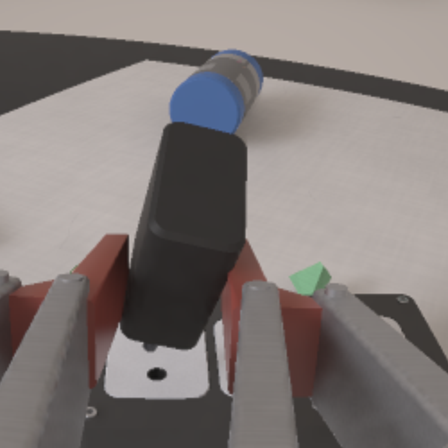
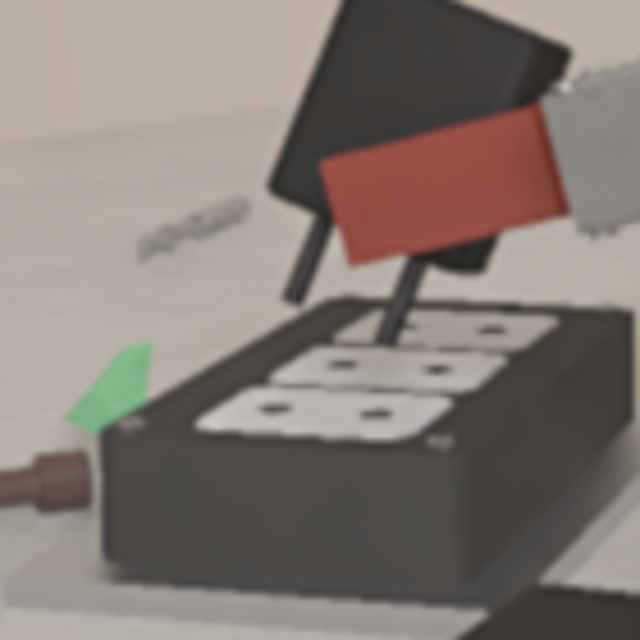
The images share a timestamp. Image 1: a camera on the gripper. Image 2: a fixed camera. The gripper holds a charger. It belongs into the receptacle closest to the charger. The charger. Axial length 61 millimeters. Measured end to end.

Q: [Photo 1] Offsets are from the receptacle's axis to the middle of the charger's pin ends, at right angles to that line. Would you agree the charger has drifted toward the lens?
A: Yes
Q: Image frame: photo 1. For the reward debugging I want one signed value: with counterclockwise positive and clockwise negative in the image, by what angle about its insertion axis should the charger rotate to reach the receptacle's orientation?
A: 3.9°
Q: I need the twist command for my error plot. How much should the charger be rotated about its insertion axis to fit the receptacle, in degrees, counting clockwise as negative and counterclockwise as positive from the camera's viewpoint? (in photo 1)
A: 3.9°
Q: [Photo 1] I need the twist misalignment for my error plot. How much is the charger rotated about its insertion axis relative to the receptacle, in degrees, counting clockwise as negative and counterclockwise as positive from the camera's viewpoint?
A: -3.9°
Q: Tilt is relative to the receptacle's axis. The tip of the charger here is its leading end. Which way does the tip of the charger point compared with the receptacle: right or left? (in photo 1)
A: Left
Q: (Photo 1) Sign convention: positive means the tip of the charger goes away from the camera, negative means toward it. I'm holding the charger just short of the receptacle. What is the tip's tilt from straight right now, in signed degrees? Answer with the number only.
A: 20.9
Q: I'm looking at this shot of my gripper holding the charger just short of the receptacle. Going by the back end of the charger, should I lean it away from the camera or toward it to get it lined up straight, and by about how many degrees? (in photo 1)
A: Away from the camera, 20.9°
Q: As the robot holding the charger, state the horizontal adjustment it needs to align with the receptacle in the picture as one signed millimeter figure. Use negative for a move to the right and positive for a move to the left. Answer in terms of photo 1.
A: -1 mm
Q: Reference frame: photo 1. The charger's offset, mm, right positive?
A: -1 mm
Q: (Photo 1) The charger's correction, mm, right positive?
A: 1 mm
